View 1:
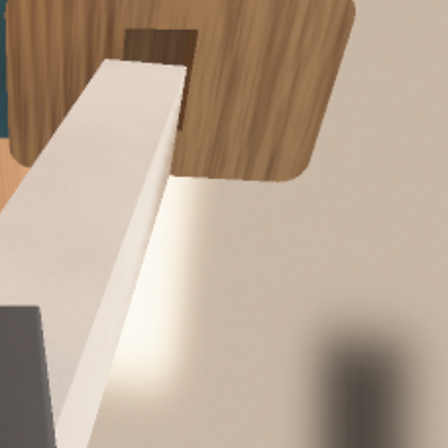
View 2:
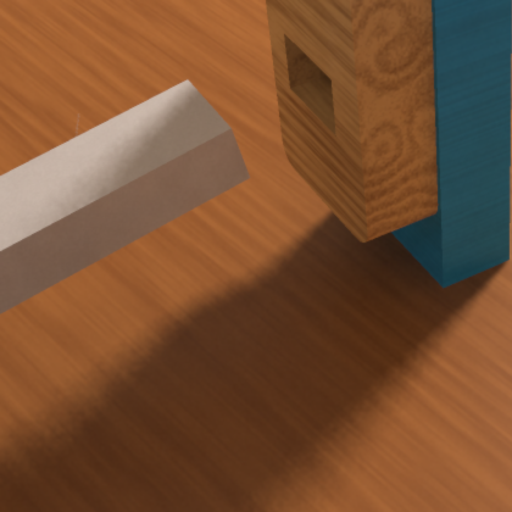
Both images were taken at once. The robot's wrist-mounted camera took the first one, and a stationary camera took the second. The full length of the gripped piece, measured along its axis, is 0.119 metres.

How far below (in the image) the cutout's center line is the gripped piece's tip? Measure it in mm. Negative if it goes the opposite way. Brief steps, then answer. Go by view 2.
Tip at (218, 128), cutout at (309, 84)
Gap along the axis ≈ 32.4 mm
Pushed straight in, it lands at (309, 96)
Its miss has a component of 11.6 px toward the bottom of the picture
Scale that way ≈ 3.13 px/mm
Offset = 11.6 / 3.13 = 3.7 mm
Answer: 3.7
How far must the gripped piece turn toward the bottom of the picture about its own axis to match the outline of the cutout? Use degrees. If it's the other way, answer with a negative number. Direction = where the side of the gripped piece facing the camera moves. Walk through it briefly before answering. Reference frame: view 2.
Across its tip, its midline runs from (209, 103) to (228, 152)
Matched to the cutout, that would run from (209, 103) to (228, 152)
So it's rolled about 0°
Answer: 0
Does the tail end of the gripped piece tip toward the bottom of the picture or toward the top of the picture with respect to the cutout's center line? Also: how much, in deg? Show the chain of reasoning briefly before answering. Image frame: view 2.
Tip at (218, 128)
50 mm back along its center line: (76, 204)
If it were straight, that would be at (67, 181)
The difference has a component of 24.5 px toward the bottom of the picture
At about 3.34 px/mm, that's 24.5 / 3.34 = 7.3 mm
Its tail end leans asin(7.3 / 50) = 8° that way, so its tip points toward the top of the picture
Answer: 8° down
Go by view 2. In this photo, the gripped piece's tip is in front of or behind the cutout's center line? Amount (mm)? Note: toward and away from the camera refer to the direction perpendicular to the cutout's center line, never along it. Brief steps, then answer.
View 2: tip at (218, 128), cutout at (309, 84)
View 1: tip at (138, 120), cutout at (154, 81)
Let g be the gap along the axis, d the offset away from view 2's camera, and s the offset downward in view 2
s ≈ 3.7 mm
In view 2 it looks 31.7 mm out along the axis: 0.94 g + 0.35 d = 31.7
In view 1 it looks 9.4 mm out along the axis: 0.35 g - 0.84 d + 0.41 s = 9.4
Solving: g = 32.2 mm, d = 4.0 mm
Answer: 4.0 mm behind
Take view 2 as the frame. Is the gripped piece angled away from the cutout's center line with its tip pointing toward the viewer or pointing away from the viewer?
Toward
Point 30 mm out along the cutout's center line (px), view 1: (157, 120)
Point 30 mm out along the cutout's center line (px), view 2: (224, 113)
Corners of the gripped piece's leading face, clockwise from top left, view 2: (187, 79), (231, 128), (250, 177), (207, 128)
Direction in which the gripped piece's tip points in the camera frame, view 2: [0.82, -0.50, 0.29]
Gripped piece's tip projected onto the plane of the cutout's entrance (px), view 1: (138, 78)
